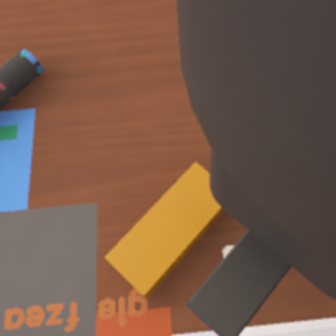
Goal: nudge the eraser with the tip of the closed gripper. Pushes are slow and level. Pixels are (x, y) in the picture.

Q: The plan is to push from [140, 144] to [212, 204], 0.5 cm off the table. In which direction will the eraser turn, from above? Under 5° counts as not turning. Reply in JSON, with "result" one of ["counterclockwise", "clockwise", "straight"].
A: {"result": "clockwise"}
